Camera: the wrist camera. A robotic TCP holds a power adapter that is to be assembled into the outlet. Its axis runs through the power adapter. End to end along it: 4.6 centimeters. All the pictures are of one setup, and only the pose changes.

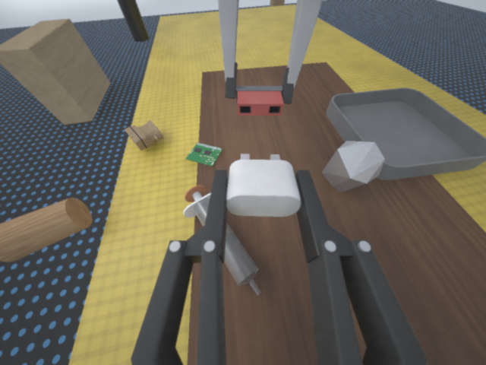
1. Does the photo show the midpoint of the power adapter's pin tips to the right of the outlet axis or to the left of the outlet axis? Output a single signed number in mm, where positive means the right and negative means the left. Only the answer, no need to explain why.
-3
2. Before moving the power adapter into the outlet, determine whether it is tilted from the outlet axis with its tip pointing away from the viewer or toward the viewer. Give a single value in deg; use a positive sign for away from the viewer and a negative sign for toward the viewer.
7
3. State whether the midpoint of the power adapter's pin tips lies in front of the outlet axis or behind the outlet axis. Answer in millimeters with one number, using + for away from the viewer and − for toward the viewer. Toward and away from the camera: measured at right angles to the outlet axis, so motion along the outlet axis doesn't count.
20
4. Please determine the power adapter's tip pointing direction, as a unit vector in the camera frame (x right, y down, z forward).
[0.02, -0.74, 0.68]
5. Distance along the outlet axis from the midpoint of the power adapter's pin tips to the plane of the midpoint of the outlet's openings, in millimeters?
28 mm

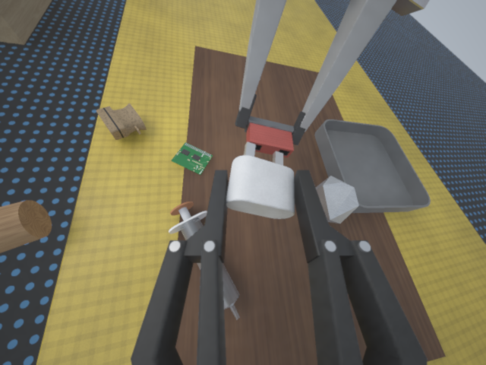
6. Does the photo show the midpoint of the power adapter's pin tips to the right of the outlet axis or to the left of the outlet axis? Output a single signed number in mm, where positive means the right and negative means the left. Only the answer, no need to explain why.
-4
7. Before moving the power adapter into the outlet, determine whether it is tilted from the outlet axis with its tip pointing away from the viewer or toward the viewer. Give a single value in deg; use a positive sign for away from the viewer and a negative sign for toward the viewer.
-1
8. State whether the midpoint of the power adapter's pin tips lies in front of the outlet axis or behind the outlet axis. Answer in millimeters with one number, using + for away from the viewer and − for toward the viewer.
-4
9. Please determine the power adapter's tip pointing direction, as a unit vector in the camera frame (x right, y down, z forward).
[0.11, -0.89, 0.44]
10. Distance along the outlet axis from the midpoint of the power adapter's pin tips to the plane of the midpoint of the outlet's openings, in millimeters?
2 mm
